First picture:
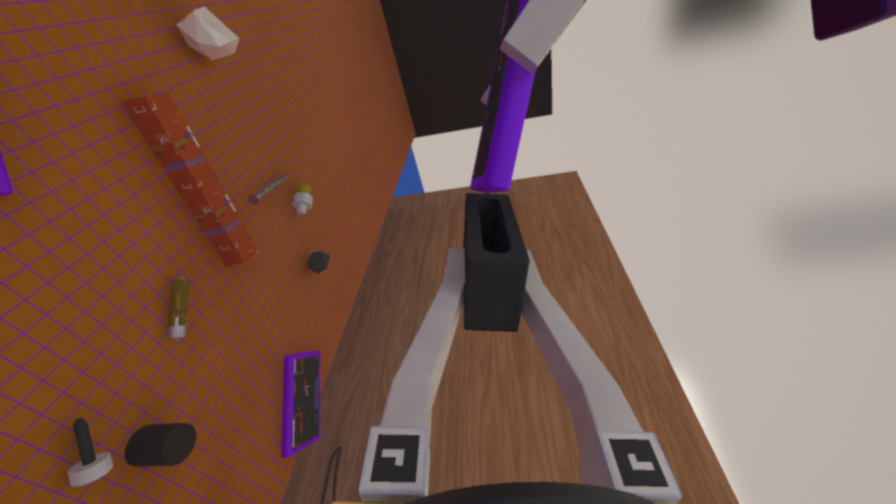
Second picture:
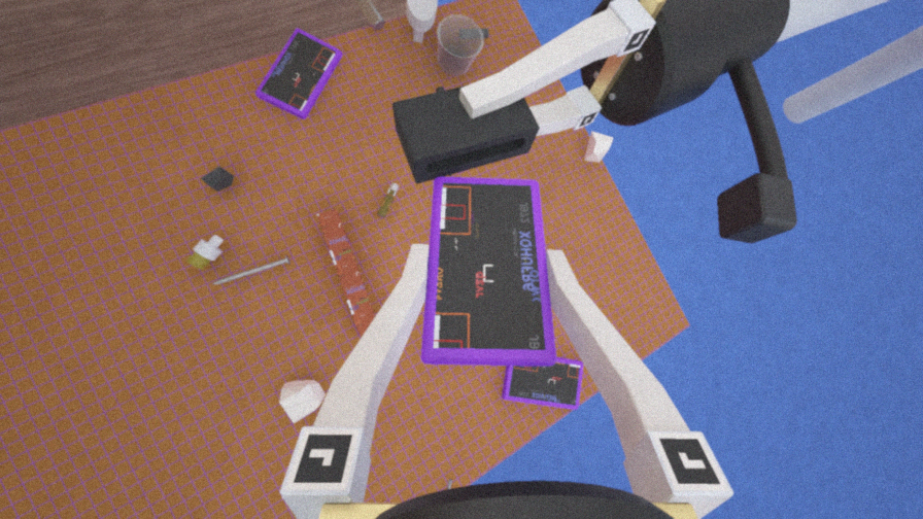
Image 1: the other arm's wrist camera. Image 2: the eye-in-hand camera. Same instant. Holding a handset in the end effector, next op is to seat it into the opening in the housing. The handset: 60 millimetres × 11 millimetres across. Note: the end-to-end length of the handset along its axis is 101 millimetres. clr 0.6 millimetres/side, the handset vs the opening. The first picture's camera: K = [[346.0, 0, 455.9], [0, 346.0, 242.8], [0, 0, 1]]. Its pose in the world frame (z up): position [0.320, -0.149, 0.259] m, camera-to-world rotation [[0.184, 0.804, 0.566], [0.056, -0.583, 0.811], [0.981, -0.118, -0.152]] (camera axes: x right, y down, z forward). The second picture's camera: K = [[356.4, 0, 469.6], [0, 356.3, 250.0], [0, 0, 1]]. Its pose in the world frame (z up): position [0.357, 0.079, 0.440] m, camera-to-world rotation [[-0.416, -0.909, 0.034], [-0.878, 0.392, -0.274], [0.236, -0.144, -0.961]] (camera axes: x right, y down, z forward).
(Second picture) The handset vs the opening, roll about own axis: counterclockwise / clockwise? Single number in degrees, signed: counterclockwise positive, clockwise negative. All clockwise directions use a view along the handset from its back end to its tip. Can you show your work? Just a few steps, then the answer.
Across its tip, its midline runs from (435, 181) to (535, 184)
Matched to the opening, that would run from (435, 180) to (535, 185)
So it's rolled about 2° counterclockwise
Final answer: 2

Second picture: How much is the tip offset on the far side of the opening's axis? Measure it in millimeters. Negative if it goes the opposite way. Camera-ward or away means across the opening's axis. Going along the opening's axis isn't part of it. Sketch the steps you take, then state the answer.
The second picture: tip at (486, 183), opening at (477, 156)
The first picture: tip at (486, 190), opening at (492, 220)
Let g be the gap along the axis, d the offset away from the second picture's camera, and s the offset to the right in the second picture
s ≈ -1.4 mm
In the second picture it looks 15.8 mm out along the axis: 0.88 g + 0.48 d = 15.8
In the first picture it looks -4.1 mm across the axis (right is positive): -0.9 d + 0.44 s = -4.1
Solving: g = 15.8 mm, d = 3.9 mm
Final answer: 3.9

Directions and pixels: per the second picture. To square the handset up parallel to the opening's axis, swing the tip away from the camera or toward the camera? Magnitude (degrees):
Toward, 17 deg

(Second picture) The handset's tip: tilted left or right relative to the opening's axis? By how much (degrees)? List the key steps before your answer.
Tip at (486, 183)
50 mm back along its center line: (487, 260)
If it were straight, that would be at (520, 261)
The difference has a component of 28.9 px left
At about 1.91 px/mm, that's 28.9 / 1.91 = 15.1 mm
Its back end leans asin(15.1 / 50) = 18° that way, so its tip points right
Final answer: Right, 18 deg
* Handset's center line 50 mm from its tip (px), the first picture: (508, 82)
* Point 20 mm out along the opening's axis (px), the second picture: (489, 185)
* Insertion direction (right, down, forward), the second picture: [-0.36, -0.90, 0.27]
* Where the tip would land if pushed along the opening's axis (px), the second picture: (476, 160)
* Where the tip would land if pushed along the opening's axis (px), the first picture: (483, 220)
